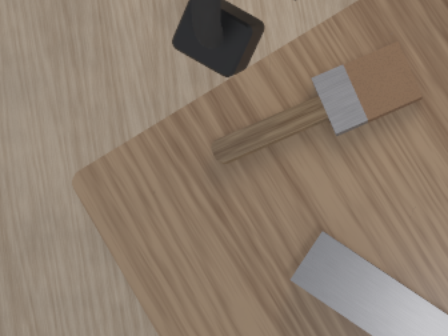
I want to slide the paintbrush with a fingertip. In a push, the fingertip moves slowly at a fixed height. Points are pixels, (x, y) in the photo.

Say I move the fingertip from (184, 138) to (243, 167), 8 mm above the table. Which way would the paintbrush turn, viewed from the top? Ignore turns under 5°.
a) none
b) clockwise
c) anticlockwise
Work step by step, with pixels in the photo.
In the photo, it goes mostly right.
The center of mass is at (330, 104).
The push's line passes below the center of mass.
Pushing right, below the center of mass, turns it counterclockwise.
Answer: c
